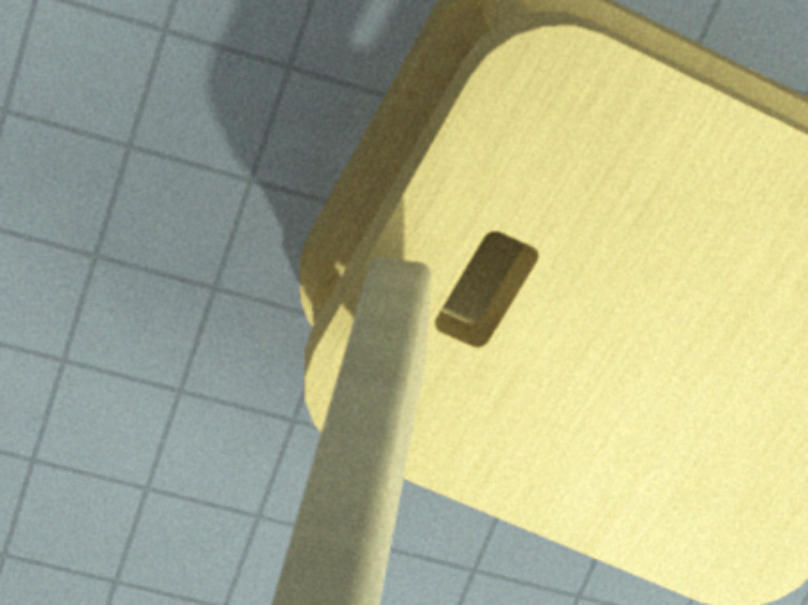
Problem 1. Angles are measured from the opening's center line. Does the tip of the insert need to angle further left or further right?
Further left
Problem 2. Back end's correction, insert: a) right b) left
a
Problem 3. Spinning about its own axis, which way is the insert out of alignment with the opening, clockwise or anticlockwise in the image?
It's out anticlockwise.
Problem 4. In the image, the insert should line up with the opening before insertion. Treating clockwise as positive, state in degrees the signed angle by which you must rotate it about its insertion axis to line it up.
+25.3°
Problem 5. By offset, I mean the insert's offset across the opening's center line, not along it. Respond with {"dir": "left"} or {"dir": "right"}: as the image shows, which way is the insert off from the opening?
{"dir": "left"}
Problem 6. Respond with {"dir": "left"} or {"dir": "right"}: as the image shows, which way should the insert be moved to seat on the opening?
{"dir": "right"}
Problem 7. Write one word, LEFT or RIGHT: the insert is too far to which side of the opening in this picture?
LEFT
